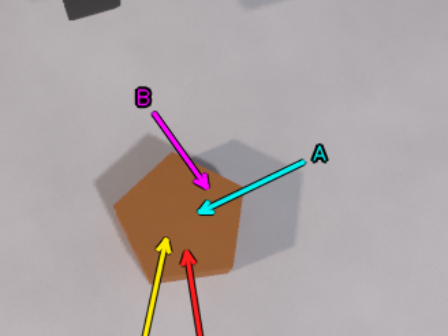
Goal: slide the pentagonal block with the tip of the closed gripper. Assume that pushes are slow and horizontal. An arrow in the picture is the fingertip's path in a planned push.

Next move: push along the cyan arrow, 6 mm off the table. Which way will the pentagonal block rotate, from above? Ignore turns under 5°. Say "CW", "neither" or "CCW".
neither
